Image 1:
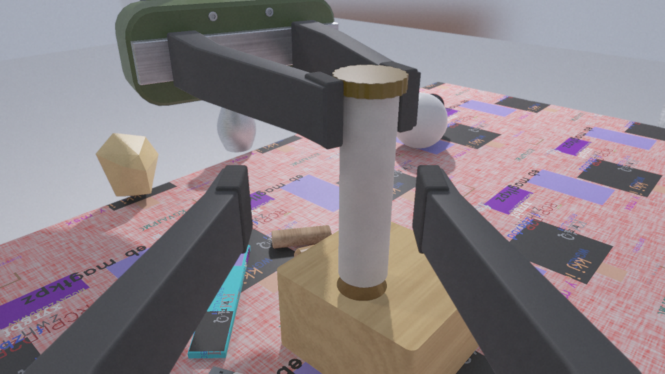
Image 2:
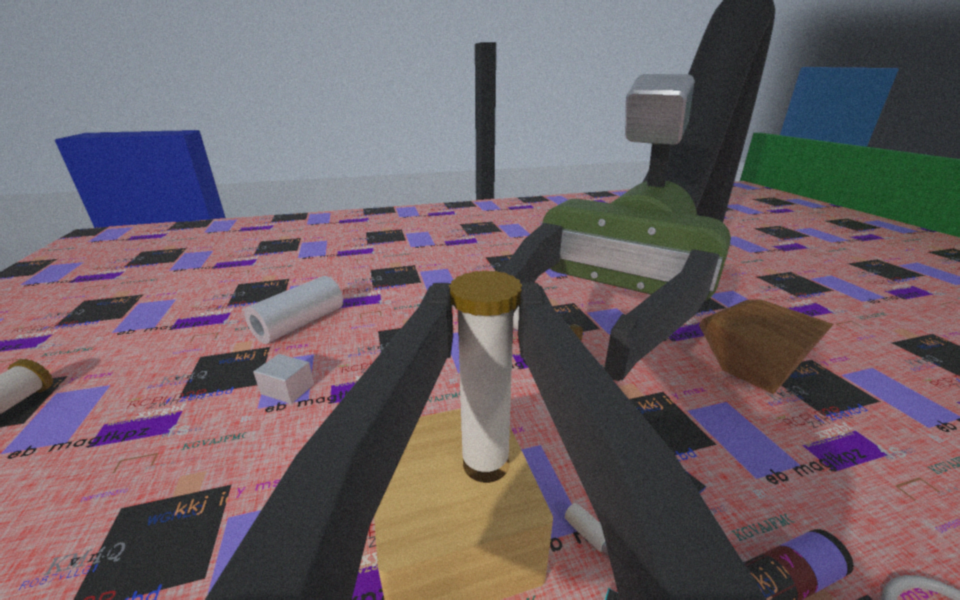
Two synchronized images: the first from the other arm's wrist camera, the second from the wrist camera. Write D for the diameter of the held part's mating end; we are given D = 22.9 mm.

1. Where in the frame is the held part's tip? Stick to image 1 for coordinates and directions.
(362, 273)
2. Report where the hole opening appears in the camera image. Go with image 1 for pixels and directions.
(361, 284)
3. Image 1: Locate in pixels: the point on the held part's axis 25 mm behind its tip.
(364, 227)
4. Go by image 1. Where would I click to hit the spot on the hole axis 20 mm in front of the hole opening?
(362, 249)
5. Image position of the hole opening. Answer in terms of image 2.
(486, 462)
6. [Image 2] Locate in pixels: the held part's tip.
(485, 453)
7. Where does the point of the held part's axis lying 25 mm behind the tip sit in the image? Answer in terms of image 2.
(485, 416)
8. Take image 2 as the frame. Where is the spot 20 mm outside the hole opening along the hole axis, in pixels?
(486, 433)
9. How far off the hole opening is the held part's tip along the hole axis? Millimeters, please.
6.3 mm
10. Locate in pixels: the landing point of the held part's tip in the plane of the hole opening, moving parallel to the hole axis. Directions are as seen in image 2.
(485, 462)
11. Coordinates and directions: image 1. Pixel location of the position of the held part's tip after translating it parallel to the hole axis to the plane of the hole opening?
(362, 284)
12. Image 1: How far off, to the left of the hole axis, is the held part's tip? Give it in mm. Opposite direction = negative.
-0.3
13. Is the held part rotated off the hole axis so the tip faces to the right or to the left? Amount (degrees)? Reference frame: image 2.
0 degrees
